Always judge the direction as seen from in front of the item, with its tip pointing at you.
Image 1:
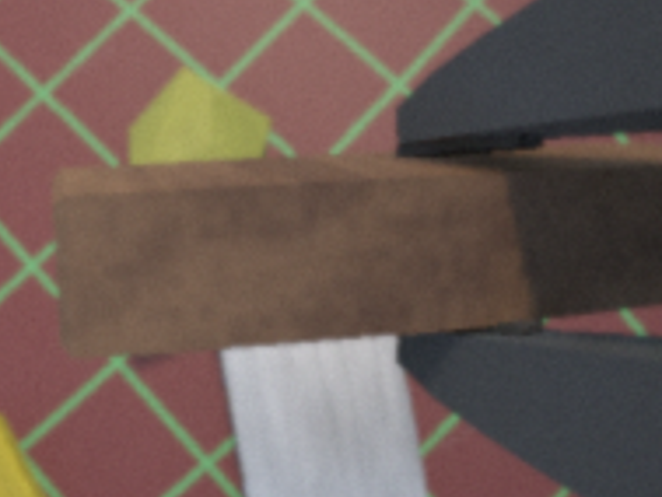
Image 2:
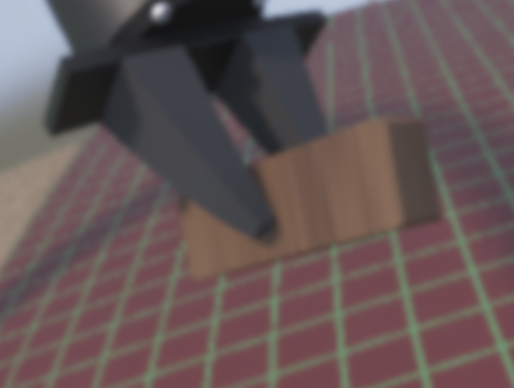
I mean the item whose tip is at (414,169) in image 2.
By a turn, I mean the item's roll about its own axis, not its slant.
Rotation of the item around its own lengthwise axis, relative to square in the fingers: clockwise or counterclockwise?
clockwise
